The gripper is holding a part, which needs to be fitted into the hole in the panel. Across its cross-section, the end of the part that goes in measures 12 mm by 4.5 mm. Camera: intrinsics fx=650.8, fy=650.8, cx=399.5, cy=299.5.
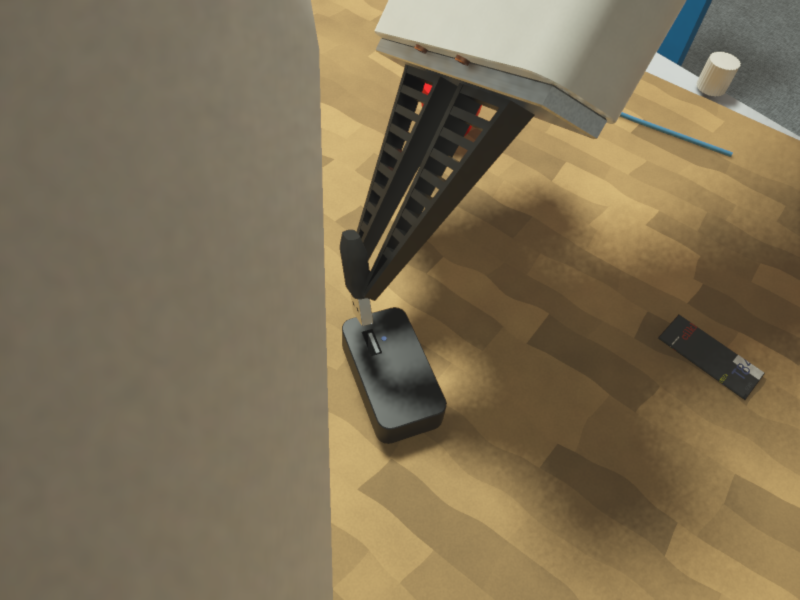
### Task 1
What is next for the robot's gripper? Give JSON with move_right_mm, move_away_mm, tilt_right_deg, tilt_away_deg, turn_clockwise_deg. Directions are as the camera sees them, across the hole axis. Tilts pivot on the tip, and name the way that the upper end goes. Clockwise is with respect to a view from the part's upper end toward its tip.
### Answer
{"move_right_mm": 3.8, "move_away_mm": 0.5, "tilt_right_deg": 9, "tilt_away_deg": -25, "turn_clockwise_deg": 0}

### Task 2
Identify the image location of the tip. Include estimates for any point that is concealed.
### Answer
(363, 318)

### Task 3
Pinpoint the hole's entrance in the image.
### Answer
(371, 342)

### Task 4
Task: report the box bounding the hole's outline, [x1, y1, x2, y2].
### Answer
[361, 328, 382, 356]

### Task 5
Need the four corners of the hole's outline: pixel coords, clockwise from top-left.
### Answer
(361, 331), (372, 328), (382, 353), (371, 356)

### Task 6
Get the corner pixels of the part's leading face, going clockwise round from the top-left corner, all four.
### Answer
(352, 312), (363, 309), (373, 323), (362, 326)

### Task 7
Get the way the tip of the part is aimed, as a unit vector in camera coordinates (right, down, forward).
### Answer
[0.10, 0.87, 0.48]

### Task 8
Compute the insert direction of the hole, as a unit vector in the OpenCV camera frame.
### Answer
[-0.06, 0.58, 0.81]

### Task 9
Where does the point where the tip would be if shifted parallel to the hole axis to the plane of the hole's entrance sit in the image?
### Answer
(362, 342)
